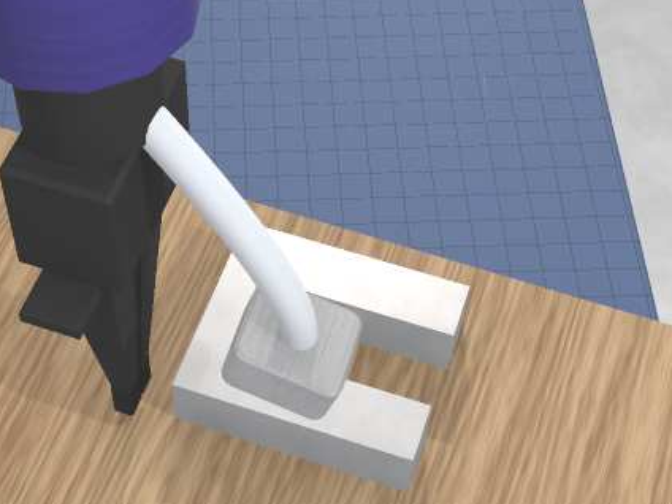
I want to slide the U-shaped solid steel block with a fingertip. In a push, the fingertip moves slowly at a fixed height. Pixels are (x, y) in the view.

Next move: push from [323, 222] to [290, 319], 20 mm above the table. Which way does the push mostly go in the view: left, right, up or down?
down

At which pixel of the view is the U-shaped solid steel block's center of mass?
[311, 347]

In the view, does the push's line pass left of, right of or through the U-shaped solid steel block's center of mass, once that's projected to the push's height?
Left of it

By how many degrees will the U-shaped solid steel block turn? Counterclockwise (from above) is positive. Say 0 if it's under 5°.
11
